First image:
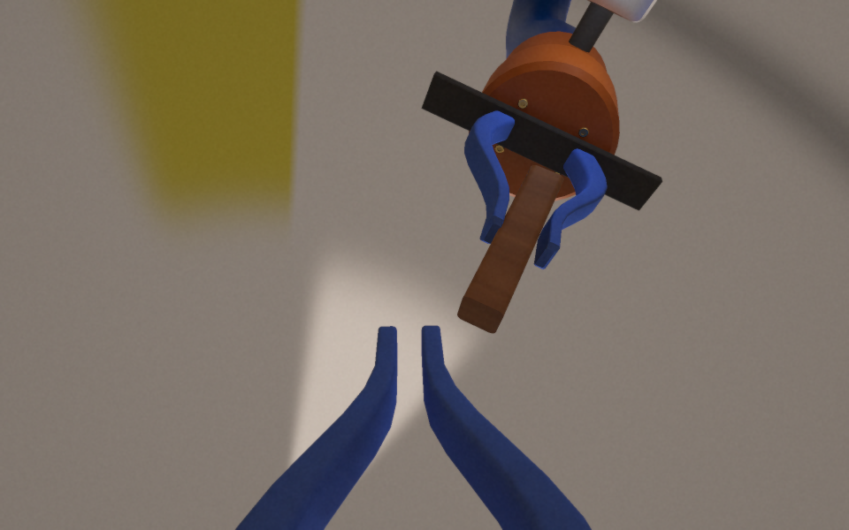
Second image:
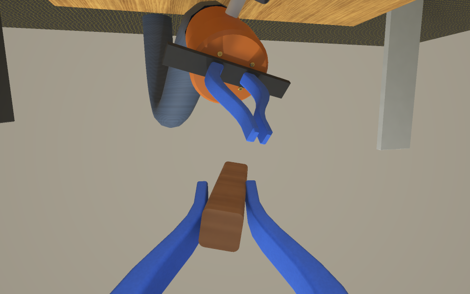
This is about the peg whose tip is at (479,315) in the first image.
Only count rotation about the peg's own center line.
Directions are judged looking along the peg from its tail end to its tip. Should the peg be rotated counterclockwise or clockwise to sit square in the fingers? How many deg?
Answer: Counterclockwise, 9 degrees
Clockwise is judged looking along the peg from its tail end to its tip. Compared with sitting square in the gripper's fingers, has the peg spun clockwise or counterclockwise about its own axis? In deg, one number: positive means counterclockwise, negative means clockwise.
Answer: -9
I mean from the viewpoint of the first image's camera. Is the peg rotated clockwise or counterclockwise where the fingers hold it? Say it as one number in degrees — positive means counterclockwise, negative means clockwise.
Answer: 9
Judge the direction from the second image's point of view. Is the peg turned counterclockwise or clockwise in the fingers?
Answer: Clockwise
